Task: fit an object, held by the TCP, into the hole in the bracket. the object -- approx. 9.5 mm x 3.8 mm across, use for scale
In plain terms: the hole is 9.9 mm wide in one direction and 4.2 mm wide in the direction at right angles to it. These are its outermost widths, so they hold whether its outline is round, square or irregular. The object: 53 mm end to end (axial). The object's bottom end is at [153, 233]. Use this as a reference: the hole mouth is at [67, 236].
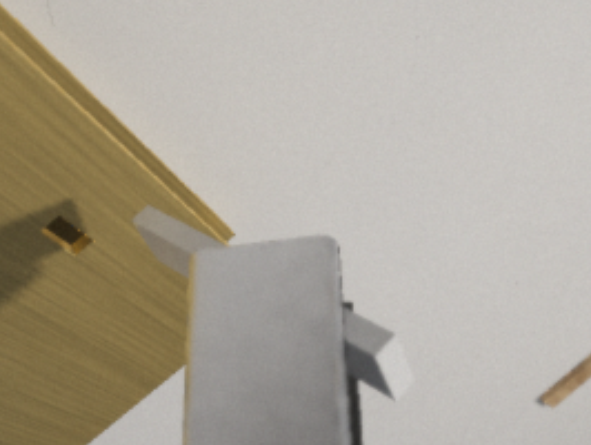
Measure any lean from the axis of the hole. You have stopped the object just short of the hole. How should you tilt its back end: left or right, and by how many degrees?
Left, 17°
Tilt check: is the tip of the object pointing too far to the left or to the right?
left
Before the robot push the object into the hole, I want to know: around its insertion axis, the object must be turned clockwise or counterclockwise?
Counterclockwise
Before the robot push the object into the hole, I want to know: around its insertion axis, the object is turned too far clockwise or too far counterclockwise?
Too far clockwise
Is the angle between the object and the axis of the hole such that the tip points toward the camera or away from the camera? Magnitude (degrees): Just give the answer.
away, 14 degrees
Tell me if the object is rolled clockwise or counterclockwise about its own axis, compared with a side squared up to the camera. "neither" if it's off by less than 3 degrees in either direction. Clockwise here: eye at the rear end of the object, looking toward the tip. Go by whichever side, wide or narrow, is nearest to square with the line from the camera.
clockwise
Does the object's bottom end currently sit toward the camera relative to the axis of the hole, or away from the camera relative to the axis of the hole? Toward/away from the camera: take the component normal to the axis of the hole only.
toward
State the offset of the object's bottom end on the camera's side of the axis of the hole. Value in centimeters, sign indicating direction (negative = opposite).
0.50
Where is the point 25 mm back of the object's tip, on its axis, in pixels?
[249, 286]
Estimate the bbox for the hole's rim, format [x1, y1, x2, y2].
[40, 216, 93, 256]
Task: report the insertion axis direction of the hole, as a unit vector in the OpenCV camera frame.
[-0.48, -0.68, 0.55]
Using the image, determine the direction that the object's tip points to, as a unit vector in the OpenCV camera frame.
[-0.65, -0.36, 0.67]
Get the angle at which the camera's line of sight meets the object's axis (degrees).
39 degrees
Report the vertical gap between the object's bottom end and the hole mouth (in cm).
1.34 cm
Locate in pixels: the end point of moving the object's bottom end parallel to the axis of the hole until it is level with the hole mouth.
[121, 183]
